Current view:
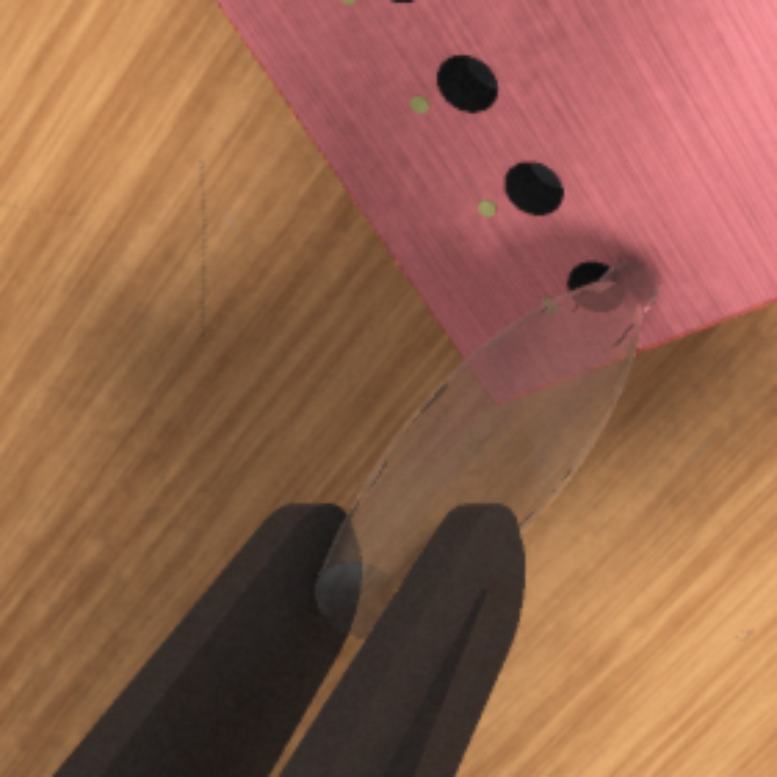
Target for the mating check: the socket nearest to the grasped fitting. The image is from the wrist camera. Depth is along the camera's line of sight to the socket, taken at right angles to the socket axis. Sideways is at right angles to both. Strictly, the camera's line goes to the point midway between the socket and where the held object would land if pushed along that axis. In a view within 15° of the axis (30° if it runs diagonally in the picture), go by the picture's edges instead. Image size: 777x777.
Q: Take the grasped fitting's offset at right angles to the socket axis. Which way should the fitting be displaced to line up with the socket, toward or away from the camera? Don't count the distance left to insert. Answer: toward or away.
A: away
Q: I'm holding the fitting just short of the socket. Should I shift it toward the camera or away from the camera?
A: I should shift it away from the camera.
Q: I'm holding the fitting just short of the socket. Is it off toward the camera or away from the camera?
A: It's off toward the camera.
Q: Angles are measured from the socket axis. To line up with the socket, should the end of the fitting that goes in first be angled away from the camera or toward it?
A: toward
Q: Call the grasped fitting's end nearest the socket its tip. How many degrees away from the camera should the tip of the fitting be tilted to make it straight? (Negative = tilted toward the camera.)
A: -2°
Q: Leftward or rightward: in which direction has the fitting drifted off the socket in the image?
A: Rightward
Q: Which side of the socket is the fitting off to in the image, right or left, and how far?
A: Right, 3 mm
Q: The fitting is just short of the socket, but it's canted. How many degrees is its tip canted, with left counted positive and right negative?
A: -4°
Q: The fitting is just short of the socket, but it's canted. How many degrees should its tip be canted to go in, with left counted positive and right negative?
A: +4°
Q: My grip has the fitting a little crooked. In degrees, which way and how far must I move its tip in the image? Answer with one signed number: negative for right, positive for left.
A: 4°
